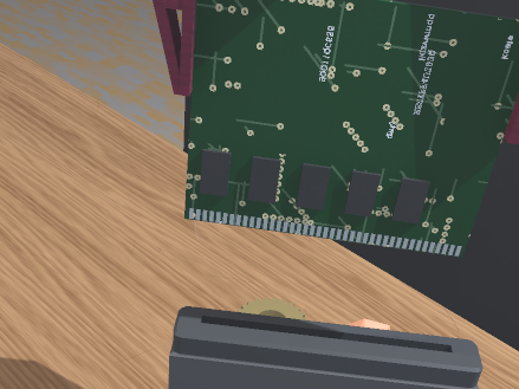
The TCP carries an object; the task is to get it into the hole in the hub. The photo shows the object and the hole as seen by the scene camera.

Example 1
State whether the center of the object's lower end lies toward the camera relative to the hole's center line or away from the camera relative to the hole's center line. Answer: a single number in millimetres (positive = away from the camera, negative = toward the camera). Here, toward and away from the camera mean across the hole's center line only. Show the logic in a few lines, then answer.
Leading end at (324, 237), hole at (327, 334)
Gap along the axis ≈ 42.0 mm
Pushed straight in, it lands at (305, 342)
Its miss has a component of 12.7 px toward the camera
Scale that way ≈ 1.9 px/mm
Offset = 12.7 / 1.9 = 6.7 mm
Final answer: -6.7
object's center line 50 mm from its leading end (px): (356, 74)
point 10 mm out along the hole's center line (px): (331, 311)
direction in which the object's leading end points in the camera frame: [-0.13, 0.80, 0.59]
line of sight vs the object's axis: 58 deg
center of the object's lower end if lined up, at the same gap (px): (347, 229)
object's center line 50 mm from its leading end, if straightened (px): (352, 73)
